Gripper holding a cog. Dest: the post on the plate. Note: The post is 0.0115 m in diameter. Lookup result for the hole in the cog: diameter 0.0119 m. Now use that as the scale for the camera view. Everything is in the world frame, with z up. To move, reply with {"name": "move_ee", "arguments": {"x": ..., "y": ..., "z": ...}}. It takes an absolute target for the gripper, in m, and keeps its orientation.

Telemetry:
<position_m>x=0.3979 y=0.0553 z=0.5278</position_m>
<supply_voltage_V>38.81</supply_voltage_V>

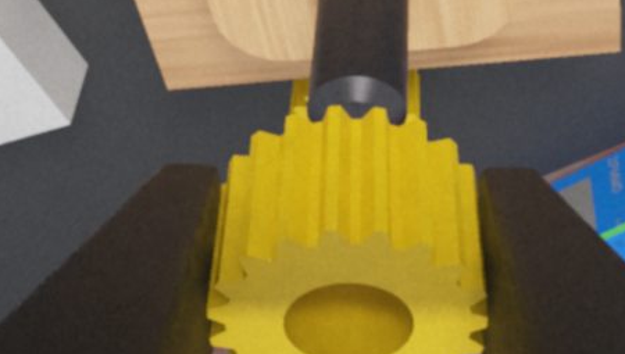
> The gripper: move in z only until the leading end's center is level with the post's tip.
{"name": "move_ee", "arguments": {"x": 0.3979, "y": 0.0553, "z": 0.5125}}
